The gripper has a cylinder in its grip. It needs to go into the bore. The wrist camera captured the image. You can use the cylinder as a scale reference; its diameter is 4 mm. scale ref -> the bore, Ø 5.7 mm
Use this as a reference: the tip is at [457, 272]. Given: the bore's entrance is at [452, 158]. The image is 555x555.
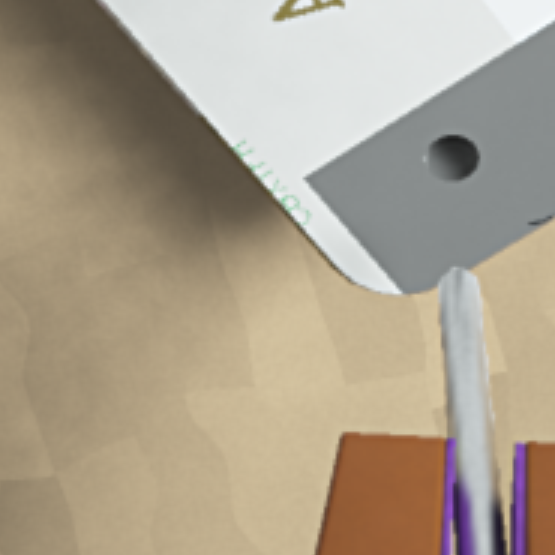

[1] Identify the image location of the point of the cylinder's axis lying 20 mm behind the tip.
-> [469, 413]
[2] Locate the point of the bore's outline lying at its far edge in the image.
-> [454, 181]
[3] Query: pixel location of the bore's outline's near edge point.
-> [450, 135]
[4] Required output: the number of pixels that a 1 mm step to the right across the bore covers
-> 9.6
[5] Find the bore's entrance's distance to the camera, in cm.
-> 16.1 cm
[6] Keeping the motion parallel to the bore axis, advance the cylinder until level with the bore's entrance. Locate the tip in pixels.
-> [451, 202]
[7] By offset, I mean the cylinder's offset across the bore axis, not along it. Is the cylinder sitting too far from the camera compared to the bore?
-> Yes
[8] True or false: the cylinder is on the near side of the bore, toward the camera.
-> False
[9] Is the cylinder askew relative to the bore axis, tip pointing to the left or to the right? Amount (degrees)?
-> 0°
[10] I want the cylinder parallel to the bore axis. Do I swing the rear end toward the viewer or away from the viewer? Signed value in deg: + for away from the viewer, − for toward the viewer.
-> 0
